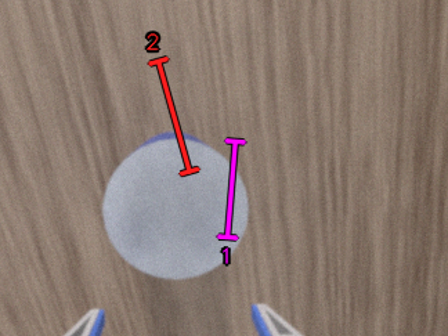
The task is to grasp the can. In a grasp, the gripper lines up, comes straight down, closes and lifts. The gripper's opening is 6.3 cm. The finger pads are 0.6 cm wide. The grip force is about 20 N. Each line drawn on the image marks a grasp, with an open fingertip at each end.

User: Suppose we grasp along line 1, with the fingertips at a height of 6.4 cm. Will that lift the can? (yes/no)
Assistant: no
